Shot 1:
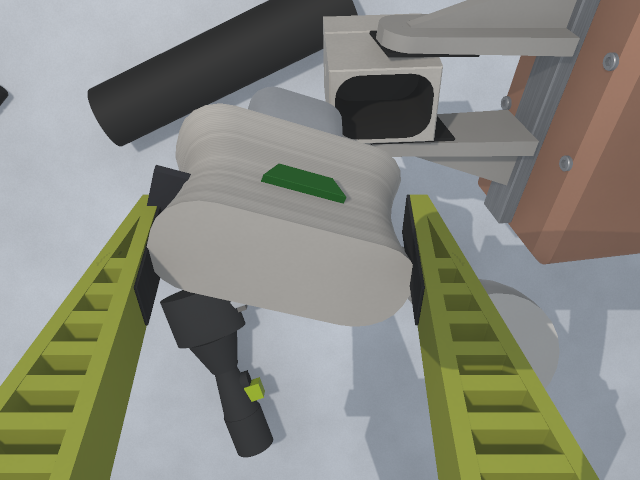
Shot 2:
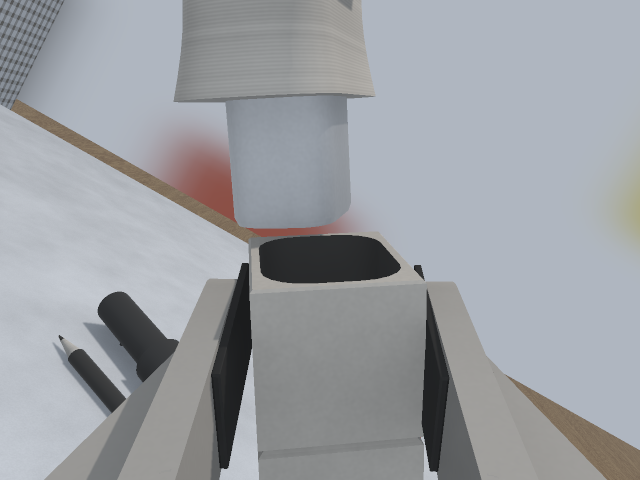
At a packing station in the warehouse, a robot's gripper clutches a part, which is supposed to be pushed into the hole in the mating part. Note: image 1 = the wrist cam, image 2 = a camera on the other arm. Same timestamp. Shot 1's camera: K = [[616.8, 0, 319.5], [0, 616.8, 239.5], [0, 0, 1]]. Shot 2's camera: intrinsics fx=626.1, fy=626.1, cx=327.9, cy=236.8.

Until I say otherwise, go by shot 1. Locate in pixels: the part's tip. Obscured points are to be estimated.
(292, 121)

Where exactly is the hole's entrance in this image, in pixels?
(383, 107)

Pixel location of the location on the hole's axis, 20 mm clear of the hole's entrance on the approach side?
(392, 147)

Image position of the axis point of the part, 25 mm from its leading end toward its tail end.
(289, 175)

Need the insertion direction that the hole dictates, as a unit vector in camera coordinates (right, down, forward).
[-0.04, -0.67, 0.74]

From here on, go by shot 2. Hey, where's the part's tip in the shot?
(296, 216)

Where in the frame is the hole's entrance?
(325, 255)

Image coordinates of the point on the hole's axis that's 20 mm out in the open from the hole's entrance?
(322, 126)

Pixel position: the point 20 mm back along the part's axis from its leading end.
(290, 112)

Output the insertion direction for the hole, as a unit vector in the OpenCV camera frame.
[0.02, 0.97, 0.23]

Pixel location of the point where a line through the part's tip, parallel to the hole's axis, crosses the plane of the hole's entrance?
(296, 222)

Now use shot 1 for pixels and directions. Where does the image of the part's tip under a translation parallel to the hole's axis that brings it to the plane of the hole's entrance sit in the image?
(292, 119)

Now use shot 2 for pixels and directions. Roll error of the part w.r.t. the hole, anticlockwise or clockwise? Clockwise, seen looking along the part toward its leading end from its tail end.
Clockwise

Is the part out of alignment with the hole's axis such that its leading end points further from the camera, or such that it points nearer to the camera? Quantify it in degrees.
Nearer, 2°

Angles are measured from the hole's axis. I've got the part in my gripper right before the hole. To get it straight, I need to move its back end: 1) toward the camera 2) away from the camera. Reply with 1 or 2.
1

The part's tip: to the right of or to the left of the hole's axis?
Left

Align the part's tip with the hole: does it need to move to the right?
Yes

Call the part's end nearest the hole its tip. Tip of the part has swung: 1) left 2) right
2

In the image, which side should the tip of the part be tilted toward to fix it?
Left

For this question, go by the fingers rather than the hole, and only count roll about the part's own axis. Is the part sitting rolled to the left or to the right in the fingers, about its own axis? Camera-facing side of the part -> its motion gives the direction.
Left

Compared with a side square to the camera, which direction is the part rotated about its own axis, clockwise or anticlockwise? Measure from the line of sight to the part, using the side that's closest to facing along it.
Clockwise

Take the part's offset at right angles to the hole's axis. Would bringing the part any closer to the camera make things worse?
No

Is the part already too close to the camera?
No

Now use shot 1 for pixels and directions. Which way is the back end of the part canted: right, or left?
It's canted left.

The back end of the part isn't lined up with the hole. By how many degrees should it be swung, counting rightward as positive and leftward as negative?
+2°
